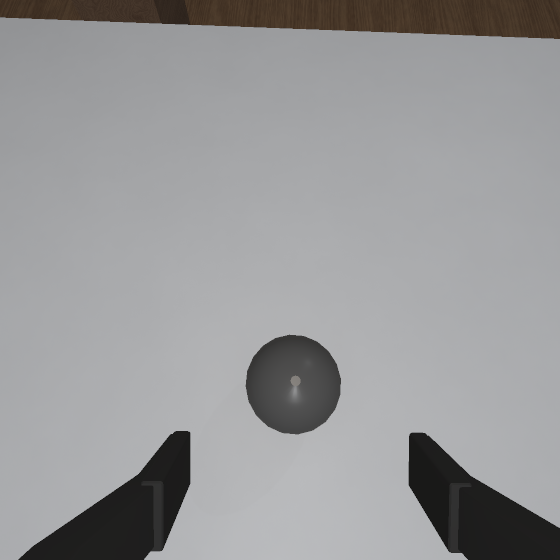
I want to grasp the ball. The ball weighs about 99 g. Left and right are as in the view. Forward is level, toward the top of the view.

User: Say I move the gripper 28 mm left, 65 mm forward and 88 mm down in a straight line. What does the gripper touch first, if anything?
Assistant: The ball
